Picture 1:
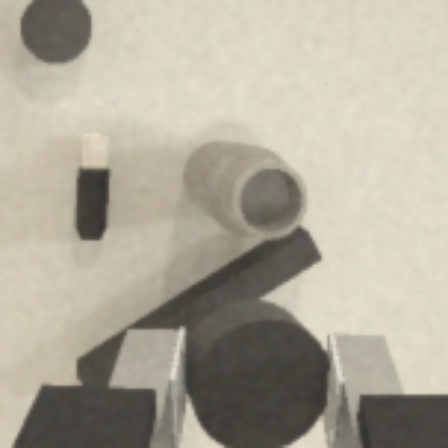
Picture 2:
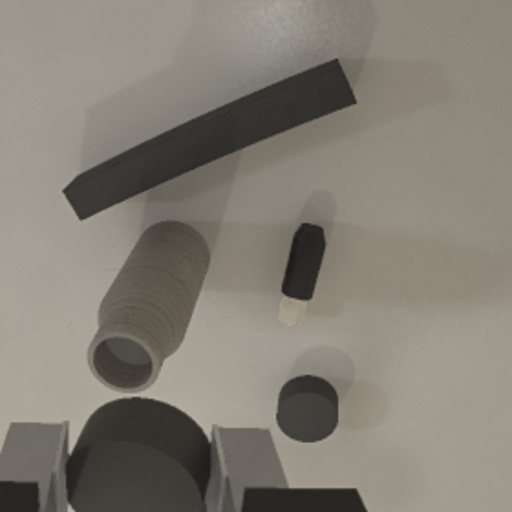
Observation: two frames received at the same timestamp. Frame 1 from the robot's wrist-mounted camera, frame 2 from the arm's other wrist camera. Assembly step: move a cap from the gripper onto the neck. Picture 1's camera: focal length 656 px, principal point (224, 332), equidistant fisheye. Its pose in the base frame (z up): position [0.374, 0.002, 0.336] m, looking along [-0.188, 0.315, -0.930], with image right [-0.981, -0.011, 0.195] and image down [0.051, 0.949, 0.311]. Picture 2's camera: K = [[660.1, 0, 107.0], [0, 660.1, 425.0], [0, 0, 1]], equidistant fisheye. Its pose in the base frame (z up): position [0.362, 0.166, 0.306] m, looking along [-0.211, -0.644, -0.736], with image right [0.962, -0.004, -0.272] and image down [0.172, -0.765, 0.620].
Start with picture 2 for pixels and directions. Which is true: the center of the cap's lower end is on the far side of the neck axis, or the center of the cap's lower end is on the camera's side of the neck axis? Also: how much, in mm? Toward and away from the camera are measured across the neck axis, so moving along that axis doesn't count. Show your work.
Picture 2: leading end at (146, 451), neck at (122, 363)
Picture 1: leading end at (247, 363), neck at (271, 201)
Let g be the gap along the axis, d the offset away from picture 2's camera, and s the offset to the right in picture 2
s ≈ 16.2 mm
In picture 2 it looks 16.6 mm out along the axis: 0.6 g + 0.8 d - 0.04 s = 16.6
In picture 1 it looks 37.7 mm across the axis (down is positive): -0.99 d + 0.14 s = 37.7
Solving: g = 76.5 mm, d = -35.8 mm
So: 35.8 mm to the camera's side
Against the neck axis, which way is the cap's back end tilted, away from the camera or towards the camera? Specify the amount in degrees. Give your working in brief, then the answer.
Leading end at (146, 451)
10 mm back along its center line: (136, 479)
If it were straight, that would be at (136, 479)
The difference has a component of 0.3 px towards the camera
At about 3.03 px/mm, that's 0.3 / 3.03 = 0.1 mm
Its back end leans asin(0.1 / 10) = 1° that way, so its leading end points away from the camera
So: 1° towards
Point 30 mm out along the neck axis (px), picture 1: (297, 213)
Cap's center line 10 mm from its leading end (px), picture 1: (257, 379)
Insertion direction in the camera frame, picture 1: [-0.19, -0.31, 0.93]
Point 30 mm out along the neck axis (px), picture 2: (99, 413)
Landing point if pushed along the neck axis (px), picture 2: (198, 302)
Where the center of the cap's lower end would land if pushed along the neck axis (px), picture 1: (198, 286)
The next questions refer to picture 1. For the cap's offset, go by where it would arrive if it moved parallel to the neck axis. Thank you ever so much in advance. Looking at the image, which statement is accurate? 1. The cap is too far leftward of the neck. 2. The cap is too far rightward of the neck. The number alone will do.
1
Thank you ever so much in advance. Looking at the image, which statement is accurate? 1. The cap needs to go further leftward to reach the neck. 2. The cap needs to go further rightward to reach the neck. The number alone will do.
2
